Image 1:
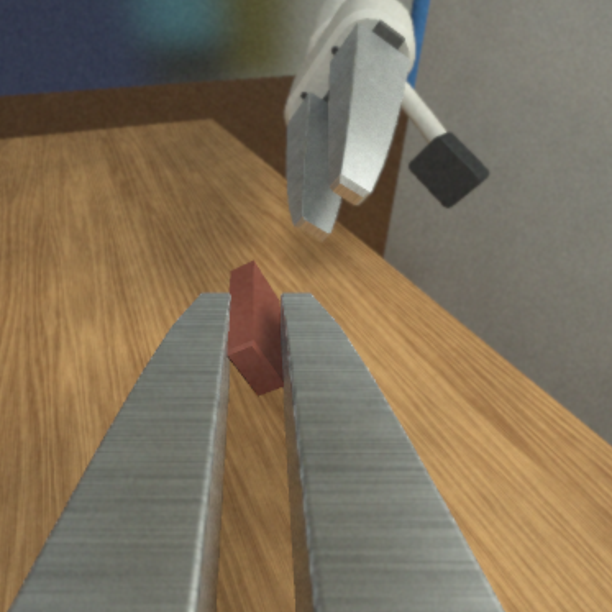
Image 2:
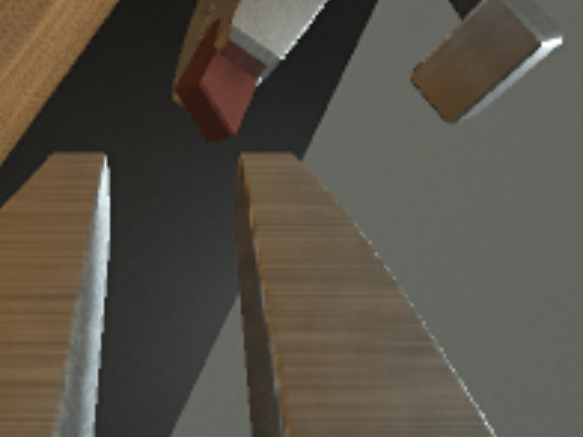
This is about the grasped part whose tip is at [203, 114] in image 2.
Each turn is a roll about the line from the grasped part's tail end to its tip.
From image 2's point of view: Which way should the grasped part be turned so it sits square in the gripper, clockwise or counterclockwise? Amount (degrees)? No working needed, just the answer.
28° counterclockwise

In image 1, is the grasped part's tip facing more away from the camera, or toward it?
away

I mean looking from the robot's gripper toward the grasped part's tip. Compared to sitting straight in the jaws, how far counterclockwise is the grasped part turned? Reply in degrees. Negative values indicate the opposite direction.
28

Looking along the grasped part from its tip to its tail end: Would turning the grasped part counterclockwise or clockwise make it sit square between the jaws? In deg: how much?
28° counterclockwise
